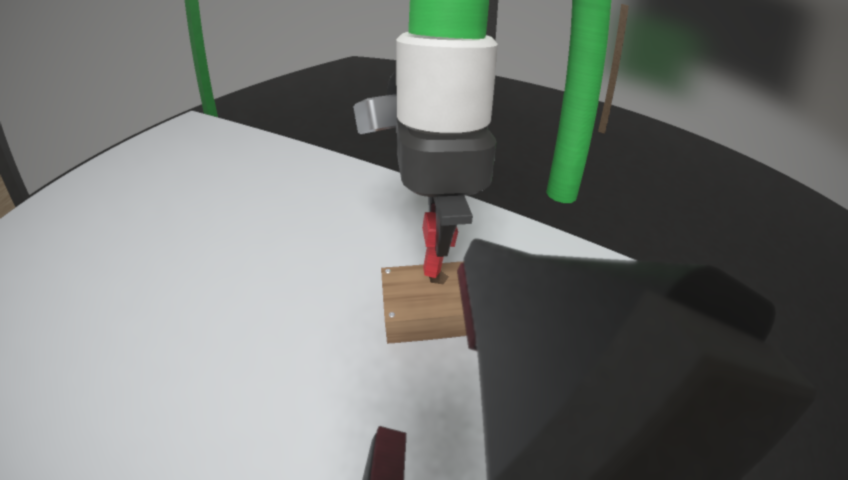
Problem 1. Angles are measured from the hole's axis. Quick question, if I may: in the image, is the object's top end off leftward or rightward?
It is off 6° rightward.
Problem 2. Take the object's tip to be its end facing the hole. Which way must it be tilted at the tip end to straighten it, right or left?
right
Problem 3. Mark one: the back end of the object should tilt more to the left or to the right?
left
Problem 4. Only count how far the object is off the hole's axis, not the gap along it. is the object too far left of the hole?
yes
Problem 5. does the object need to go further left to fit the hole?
no
